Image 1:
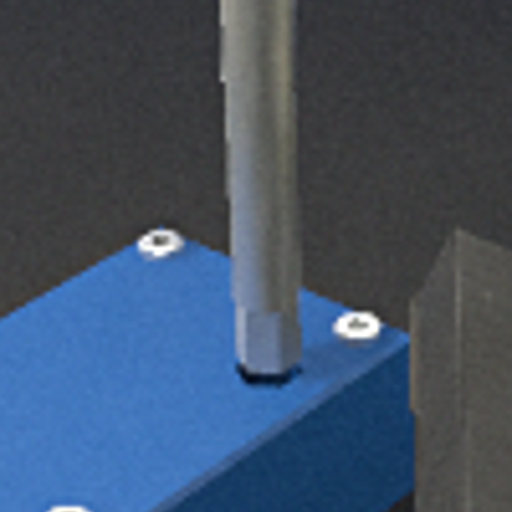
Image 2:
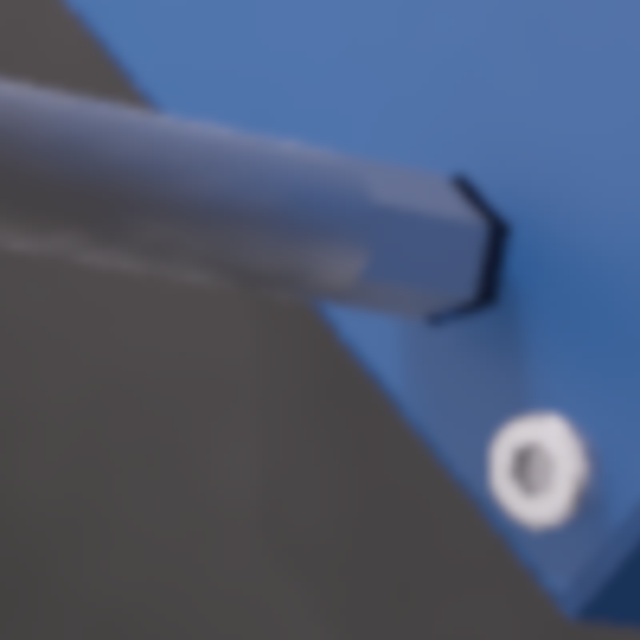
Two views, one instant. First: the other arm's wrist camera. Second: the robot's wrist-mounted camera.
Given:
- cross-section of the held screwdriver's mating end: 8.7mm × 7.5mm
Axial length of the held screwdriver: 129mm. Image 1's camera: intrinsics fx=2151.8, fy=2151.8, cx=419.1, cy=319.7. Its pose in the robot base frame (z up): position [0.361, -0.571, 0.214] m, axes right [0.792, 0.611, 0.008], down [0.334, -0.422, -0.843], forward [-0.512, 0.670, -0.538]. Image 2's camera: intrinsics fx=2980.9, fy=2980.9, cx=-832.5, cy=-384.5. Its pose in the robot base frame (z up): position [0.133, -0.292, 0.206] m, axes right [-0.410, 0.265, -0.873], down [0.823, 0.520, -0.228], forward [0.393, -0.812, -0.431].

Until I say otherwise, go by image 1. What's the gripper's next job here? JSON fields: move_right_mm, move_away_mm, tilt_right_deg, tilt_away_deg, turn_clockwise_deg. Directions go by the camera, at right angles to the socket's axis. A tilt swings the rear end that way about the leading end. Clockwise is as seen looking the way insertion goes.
{"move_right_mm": -0.1, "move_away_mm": -0.2, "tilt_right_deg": 0, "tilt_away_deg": 0, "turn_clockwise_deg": 0}
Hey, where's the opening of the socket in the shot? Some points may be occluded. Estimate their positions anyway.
(269, 369)
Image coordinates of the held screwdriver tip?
(269, 359)
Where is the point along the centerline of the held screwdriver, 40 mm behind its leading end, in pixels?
(259, 87)
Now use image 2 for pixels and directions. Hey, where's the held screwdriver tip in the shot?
(434, 248)
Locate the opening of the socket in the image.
(447, 250)
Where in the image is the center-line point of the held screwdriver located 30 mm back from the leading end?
(51, 173)
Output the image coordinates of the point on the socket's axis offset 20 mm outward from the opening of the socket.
(202, 201)
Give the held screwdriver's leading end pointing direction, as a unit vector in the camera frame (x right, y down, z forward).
[0.88, 0.23, 0.43]
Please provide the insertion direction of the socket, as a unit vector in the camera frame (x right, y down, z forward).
[0.87, 0.23, 0.43]
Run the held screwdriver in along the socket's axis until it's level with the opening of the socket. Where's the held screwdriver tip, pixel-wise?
(450, 251)
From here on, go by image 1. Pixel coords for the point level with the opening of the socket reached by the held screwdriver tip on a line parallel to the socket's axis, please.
(269, 368)
